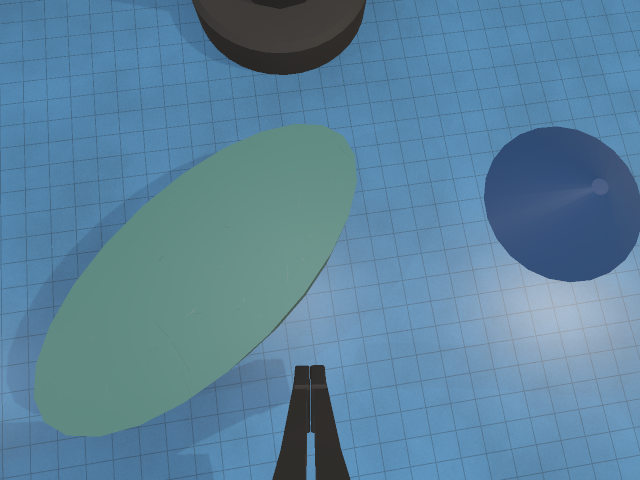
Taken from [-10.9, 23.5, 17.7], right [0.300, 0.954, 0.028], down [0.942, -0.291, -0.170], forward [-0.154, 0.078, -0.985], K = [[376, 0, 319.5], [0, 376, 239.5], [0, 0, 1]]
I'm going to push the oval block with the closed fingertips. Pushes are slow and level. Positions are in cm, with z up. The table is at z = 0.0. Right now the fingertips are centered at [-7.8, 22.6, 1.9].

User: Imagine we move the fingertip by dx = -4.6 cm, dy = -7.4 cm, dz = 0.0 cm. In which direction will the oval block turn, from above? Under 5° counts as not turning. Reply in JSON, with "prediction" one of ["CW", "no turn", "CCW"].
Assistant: {"prediction": "CW"}

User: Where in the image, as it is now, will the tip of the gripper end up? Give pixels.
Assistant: [102, 332]

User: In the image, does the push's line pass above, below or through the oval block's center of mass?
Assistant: Below it
